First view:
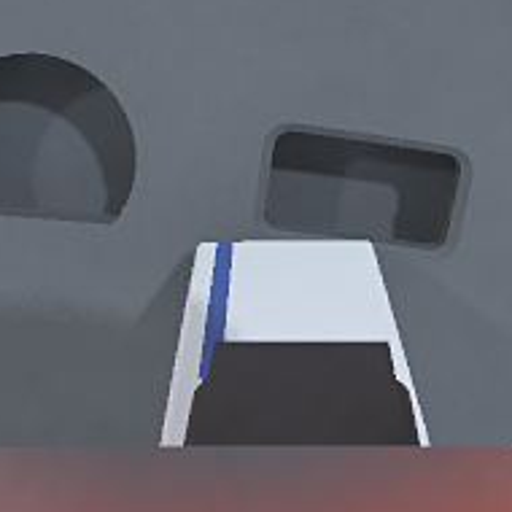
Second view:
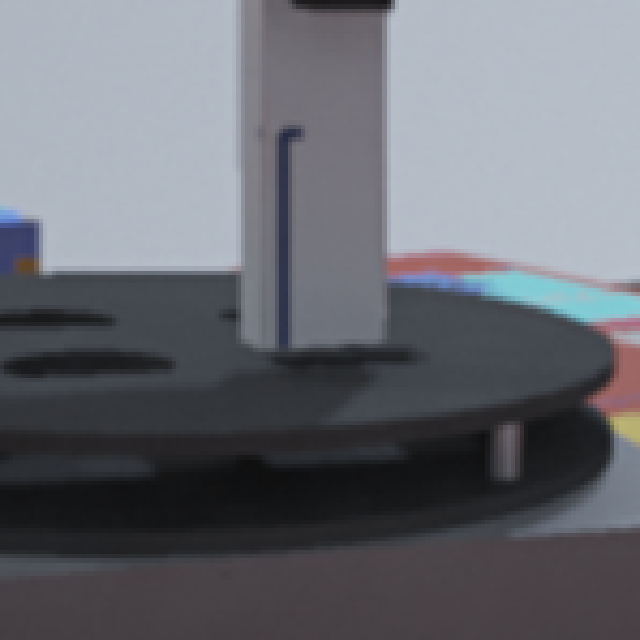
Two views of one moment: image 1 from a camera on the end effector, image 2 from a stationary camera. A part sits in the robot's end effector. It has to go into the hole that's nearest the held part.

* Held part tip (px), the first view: x=285, y=281
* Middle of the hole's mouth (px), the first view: x=363, y=194
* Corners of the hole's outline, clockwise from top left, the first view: x=275, y=131, x=465, y=159, x=445, y=255, x=262, y=231
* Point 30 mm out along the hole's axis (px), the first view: x=394, y=289
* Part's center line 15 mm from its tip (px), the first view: x=287, y=334
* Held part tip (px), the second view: x=313, y=341
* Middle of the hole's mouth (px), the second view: x=346, y=355
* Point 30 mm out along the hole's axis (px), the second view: x=347, y=176
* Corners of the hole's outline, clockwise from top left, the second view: x=267, y=351, x=404, y=346, x=425, y=359, x=285, y=365
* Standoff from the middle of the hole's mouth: 5 mm
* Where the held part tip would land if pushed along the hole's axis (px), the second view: x=313, y=369
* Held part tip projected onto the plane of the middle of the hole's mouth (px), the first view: x=284, y=267
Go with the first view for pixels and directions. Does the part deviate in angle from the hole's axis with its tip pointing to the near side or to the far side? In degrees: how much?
0°
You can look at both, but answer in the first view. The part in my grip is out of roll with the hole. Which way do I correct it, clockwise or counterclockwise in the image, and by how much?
Clockwise, by 8°.
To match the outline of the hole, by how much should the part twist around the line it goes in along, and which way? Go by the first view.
Clockwise, 8°.
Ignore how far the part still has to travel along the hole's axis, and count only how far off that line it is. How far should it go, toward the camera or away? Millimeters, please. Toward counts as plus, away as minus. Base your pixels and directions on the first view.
+8 mm
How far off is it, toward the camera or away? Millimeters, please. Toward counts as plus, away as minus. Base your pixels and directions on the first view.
-8 mm
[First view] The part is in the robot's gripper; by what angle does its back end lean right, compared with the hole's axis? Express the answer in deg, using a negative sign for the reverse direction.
0
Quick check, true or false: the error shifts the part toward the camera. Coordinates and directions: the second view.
True
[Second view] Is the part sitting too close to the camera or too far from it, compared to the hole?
Too close
